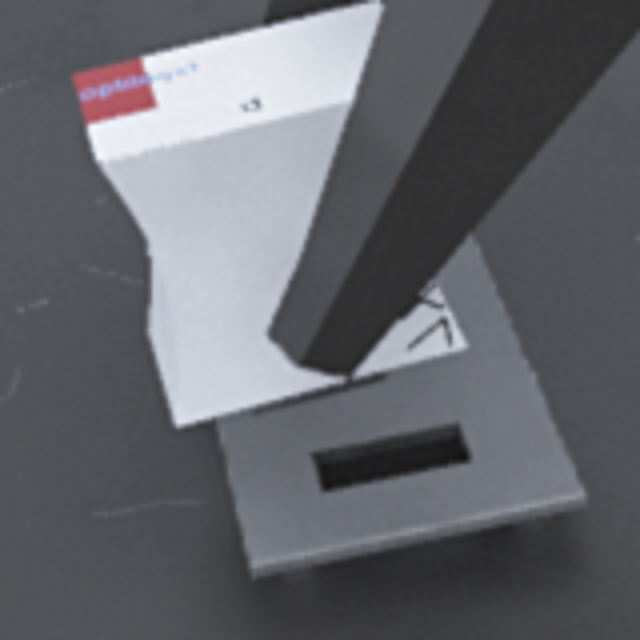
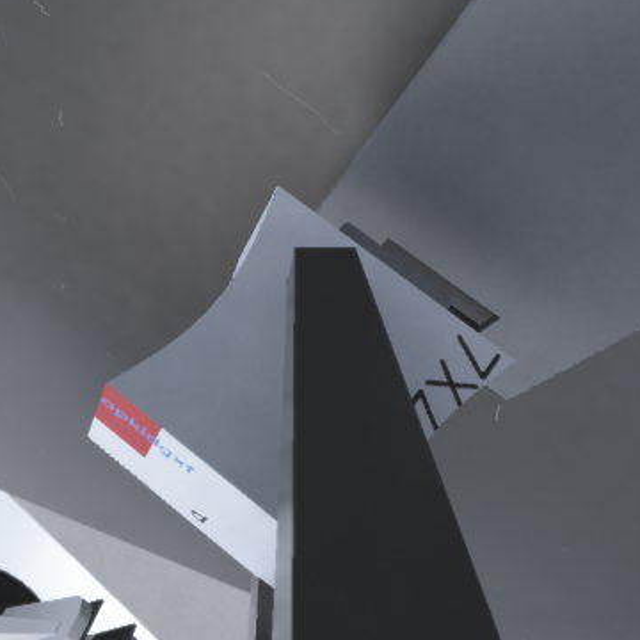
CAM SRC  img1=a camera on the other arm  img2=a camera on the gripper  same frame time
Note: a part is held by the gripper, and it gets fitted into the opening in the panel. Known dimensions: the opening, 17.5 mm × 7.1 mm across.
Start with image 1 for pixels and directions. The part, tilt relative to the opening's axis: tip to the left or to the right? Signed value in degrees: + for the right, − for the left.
3

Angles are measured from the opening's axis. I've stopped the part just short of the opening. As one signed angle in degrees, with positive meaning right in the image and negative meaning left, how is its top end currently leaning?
-3°

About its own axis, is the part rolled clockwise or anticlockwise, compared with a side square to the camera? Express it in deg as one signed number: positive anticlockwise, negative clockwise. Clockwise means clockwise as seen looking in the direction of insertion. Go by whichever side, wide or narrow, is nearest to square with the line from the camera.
5

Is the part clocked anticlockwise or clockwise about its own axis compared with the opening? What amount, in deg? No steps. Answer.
anticlockwise, 3°

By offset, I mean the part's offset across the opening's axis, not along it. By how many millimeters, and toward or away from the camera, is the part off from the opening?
7.4 mm away from the camera.

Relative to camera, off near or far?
Far

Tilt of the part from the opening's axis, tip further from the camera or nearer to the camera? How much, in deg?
nearer, 2°

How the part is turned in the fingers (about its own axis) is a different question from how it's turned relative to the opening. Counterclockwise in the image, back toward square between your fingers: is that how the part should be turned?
Yes
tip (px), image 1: (315,384)
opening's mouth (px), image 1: (391,457)
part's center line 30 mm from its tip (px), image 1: (263,156)
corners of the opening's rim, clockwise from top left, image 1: (312,453), (457,423), (471,460), (323,491)
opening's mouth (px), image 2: (432,287)
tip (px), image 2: (391,269)
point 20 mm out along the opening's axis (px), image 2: (360,400)
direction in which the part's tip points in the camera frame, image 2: [0.61, -0.66, 0.45]
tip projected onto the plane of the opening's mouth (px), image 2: (414,234)
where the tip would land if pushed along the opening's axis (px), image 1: (322,427)
